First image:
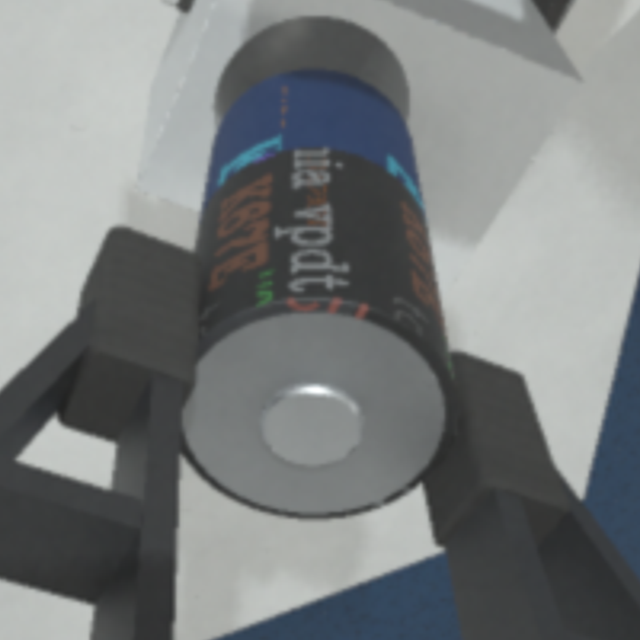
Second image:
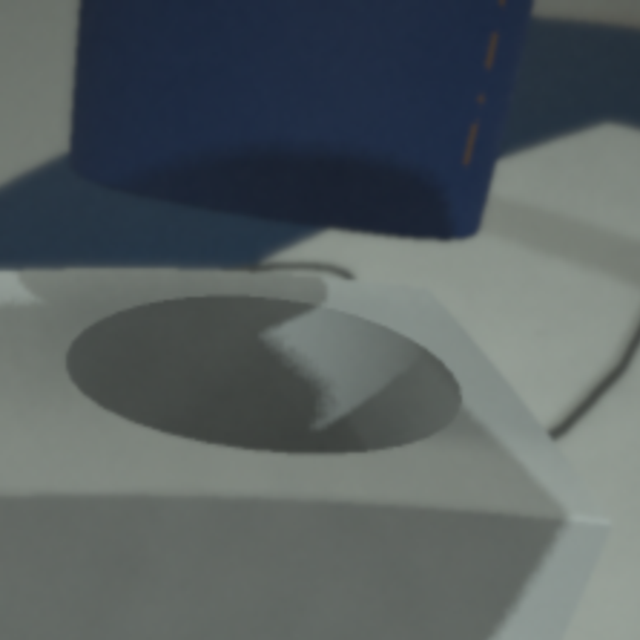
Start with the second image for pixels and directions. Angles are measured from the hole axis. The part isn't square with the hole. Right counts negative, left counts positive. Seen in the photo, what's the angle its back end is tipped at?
-4°

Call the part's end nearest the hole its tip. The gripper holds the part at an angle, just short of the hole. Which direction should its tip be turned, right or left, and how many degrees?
Right, 4 degrees

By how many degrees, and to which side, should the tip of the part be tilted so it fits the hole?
4° to the right

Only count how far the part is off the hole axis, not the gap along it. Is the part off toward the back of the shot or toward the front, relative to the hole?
Toward the back

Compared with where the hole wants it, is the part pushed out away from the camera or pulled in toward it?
Pushed out

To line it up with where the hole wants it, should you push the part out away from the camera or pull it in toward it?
Pull in
